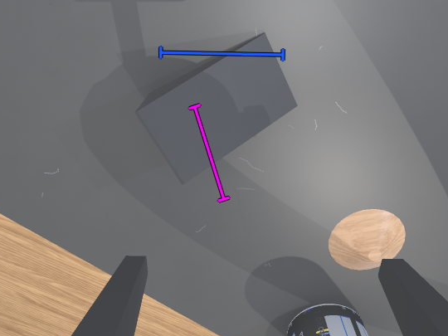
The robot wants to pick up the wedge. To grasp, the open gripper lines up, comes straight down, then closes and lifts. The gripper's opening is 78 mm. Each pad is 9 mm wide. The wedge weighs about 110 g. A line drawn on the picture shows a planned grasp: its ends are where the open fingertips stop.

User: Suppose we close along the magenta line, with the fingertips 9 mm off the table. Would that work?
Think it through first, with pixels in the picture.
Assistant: Open fingertips: [194, 106] and [223, 199]
Way in: a finger hits the wedge at [186, 119].
Answer: No
